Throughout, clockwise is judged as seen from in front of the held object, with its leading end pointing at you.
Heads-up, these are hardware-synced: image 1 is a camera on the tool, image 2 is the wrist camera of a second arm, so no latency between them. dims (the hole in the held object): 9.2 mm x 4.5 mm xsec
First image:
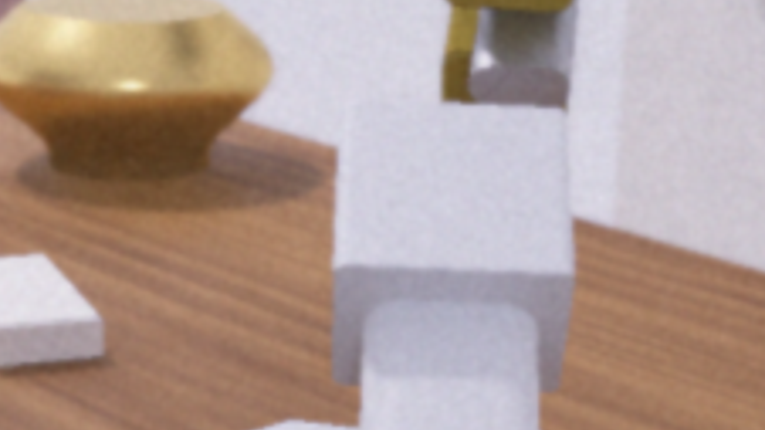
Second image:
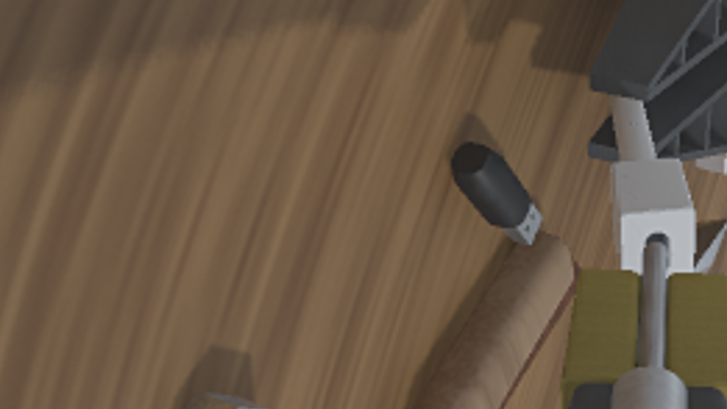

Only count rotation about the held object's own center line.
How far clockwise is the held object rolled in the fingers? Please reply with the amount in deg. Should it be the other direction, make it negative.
-3
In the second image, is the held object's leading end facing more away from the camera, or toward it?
toward
